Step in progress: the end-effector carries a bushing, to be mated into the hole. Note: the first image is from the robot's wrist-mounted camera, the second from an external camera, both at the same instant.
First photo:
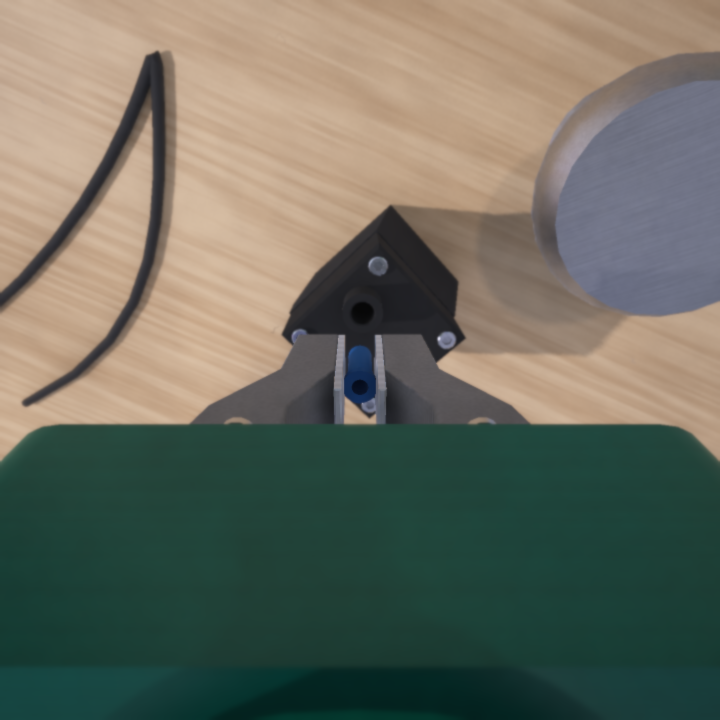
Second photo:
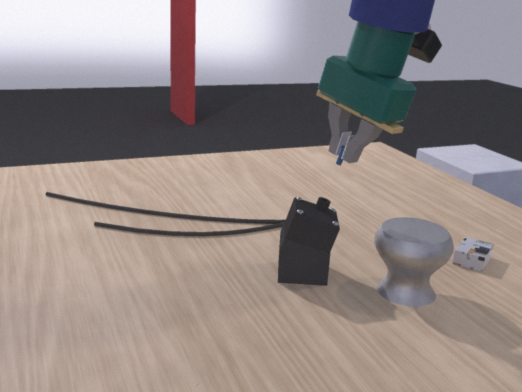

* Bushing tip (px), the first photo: [360, 356]
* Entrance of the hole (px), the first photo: [362, 313]
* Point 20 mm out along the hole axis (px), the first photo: [362, 331]
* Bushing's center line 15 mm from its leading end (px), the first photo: [359, 378]
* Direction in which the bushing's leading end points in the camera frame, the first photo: [0.00, -0.36, 0.93]
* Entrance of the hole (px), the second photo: [324, 200]
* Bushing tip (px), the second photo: [338, 164]
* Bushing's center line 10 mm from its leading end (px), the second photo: [341, 155]
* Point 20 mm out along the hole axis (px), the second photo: [331, 183]
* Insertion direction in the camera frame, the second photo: [-0.32, 0.88, 0.34]
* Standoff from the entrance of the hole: 42.2 mm
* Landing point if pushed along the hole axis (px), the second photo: [324, 199]
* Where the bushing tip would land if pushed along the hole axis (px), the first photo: [360, 312]
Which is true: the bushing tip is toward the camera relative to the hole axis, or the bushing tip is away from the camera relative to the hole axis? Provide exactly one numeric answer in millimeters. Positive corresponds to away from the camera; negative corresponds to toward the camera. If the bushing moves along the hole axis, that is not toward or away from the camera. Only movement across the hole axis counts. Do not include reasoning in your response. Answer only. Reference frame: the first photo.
-0.3
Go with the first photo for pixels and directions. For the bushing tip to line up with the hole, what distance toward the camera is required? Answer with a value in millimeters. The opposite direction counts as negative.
-0.3
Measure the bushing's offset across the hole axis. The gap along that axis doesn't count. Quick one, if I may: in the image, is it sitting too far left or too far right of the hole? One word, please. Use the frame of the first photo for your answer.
left
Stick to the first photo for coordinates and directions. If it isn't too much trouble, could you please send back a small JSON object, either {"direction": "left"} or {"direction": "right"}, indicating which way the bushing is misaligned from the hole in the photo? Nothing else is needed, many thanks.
{"direction": "left"}
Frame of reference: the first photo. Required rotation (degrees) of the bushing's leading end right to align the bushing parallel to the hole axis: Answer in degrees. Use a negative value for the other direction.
0
